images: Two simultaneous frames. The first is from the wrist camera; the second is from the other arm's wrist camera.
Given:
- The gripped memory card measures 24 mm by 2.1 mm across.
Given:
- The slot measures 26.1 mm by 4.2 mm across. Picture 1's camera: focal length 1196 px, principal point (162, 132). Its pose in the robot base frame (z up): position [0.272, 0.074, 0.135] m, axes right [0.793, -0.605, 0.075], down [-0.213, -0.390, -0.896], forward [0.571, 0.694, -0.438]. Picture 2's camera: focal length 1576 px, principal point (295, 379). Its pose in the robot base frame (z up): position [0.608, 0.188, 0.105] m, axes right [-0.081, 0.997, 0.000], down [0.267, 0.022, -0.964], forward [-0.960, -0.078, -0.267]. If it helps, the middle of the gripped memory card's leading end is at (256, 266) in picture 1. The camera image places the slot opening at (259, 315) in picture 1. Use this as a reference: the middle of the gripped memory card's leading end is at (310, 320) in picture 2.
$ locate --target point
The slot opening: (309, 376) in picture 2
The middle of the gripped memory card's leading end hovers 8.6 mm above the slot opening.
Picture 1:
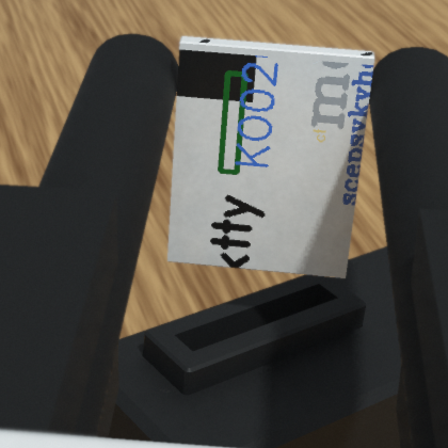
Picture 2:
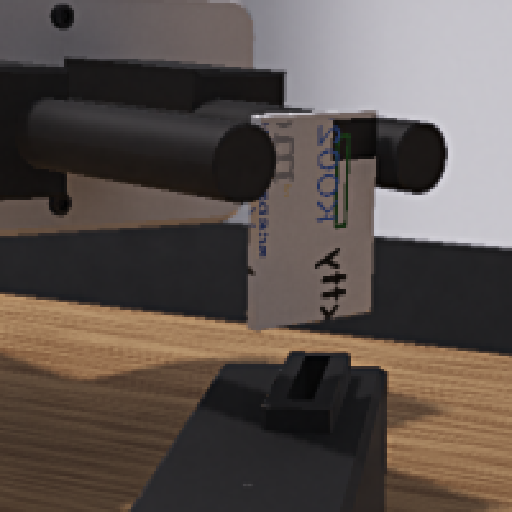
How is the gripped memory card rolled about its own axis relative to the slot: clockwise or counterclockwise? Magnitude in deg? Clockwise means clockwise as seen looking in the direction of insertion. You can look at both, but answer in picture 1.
clockwise, 41°
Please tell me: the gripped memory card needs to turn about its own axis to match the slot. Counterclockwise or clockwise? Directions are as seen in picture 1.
counterclockwise
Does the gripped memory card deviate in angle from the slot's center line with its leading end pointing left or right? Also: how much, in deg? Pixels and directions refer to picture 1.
right, 2°
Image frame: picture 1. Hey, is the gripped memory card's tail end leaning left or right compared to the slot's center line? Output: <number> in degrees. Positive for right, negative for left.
-2
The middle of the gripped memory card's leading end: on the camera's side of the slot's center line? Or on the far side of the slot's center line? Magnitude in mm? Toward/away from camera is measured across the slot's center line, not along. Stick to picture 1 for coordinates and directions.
camera's side, 1.2 mm
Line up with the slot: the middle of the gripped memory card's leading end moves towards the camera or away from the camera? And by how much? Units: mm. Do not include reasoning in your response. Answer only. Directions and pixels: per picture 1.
away, 1.2 mm
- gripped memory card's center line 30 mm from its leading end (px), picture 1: (275, 61)
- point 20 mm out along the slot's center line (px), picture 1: (275, 190)
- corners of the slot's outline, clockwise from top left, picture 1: (174, 335), (318, 283), (338, 297), (192, 351)
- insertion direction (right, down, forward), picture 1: [-0.07, 0.90, 0.44]
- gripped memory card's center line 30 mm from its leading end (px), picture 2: (316, 125)
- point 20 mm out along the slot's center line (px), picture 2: (309, 250)
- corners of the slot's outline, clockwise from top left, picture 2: (305, 355), (330, 356), (313, 400), (284, 399)
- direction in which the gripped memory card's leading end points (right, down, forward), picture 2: [-0.03, 0.97, 0.25]
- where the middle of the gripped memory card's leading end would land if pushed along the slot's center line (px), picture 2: (310, 374)
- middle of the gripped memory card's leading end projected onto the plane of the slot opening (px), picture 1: (249, 319)
